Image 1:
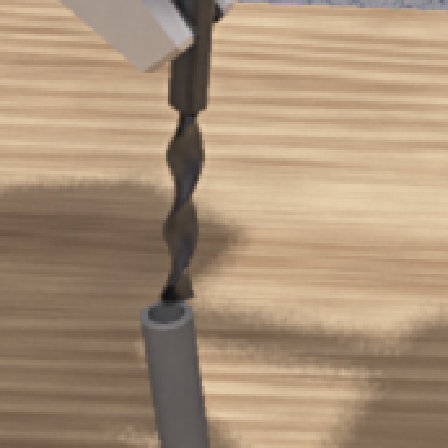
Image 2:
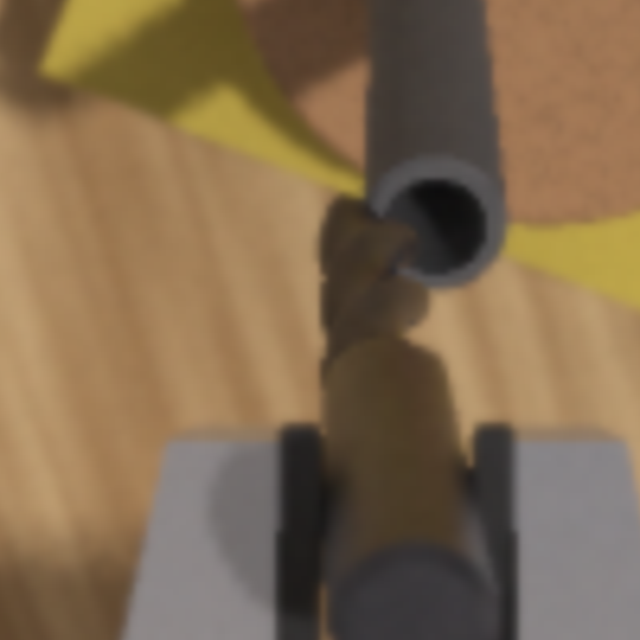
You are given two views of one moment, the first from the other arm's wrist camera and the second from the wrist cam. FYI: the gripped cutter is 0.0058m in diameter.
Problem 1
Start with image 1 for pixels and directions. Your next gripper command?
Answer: Swing the gripped cutter's tail end 8 degrees left and 8 degrees farther from the camera, pivoting on its leading end. Shift the gripped cutter 1.9 mm left and 3.5 mm closer to the camera. Then slide it straight in.
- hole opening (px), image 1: [166, 312]
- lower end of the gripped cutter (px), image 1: [176, 296]
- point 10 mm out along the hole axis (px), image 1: [159, 261]
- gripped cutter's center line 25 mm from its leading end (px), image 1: [183, 173]
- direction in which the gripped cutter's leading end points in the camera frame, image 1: [-0.21, 0.73, 0.66]
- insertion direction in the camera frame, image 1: [-0.04, 0.80, 0.60]
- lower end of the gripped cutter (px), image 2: [366, 234]
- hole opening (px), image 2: [435, 227]
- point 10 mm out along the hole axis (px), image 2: [437, 295]
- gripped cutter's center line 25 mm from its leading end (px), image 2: [378, 333]
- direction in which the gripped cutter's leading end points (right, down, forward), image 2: [-0.03, -0.19, 0.98]
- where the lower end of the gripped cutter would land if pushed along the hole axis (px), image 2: [366, 230]
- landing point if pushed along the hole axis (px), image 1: [176, 299]
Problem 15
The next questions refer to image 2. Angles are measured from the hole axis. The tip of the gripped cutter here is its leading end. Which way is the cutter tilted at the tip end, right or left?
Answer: Left
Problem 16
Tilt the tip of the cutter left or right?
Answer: Right
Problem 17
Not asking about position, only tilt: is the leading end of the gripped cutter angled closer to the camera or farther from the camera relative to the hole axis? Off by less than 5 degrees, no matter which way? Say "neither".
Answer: farther
